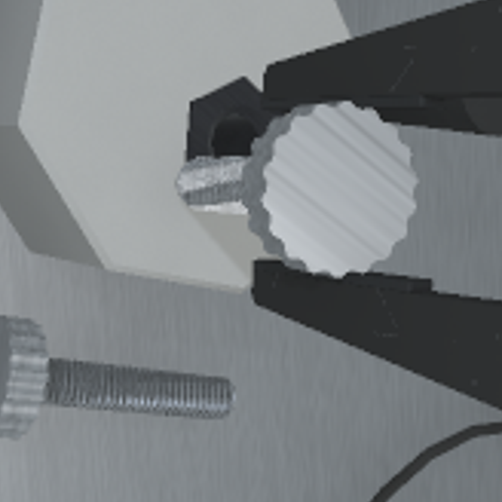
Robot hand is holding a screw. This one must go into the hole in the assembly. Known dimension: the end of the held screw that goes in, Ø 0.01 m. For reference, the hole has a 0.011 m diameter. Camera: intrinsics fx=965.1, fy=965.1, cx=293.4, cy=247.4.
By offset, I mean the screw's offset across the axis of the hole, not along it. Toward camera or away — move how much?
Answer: 9.7 mm away from the camera.
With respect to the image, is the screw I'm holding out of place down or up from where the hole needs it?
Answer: down
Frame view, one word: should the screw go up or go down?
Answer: up
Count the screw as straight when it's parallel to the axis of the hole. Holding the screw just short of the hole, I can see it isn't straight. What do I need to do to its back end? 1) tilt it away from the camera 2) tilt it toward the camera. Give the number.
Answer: 1
